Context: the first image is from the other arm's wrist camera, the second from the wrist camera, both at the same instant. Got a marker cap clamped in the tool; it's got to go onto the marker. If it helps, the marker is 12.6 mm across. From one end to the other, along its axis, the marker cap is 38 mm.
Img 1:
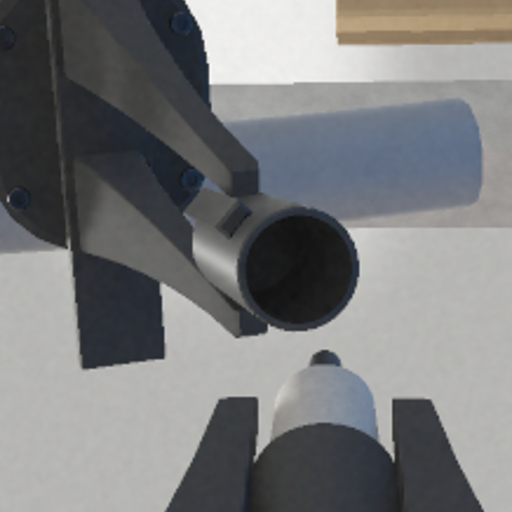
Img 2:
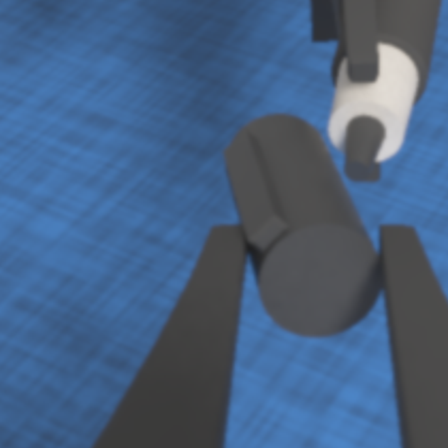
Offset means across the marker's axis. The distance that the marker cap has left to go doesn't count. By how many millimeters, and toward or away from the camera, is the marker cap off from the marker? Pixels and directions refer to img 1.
11.1 mm toward the camera.
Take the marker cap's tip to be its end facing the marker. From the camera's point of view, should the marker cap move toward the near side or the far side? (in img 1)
Toward the far side.
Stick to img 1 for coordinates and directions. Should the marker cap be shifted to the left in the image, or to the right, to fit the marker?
It should be shifted to the right.
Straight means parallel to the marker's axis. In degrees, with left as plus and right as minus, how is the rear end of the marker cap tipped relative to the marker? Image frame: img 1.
+12.7°
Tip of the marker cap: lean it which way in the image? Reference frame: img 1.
Left
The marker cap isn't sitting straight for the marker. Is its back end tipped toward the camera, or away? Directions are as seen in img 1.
Away
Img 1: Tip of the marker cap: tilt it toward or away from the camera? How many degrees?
Away, 20.0°
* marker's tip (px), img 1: (325, 363)
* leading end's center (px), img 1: (299, 269)
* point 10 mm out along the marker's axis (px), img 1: (325, 324)
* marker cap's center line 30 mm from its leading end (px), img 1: (253, 247)
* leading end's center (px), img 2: (276, 161)
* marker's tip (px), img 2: (356, 171)
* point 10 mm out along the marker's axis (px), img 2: (346, 214)
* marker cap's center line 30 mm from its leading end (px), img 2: (310, 252)
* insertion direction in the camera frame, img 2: [0.17, -0.57, 0.81]
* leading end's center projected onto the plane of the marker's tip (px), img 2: (280, 149)
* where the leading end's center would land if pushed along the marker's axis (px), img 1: (298, 280)
